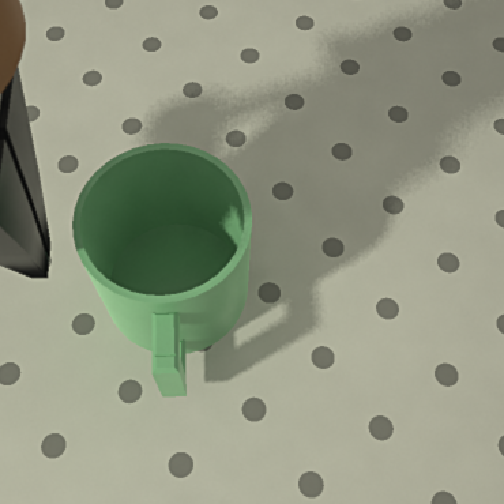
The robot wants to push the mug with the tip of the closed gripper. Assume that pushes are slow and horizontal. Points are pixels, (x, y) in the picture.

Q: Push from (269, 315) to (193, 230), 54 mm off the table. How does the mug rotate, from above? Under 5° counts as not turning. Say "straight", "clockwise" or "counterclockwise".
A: counterclockwise
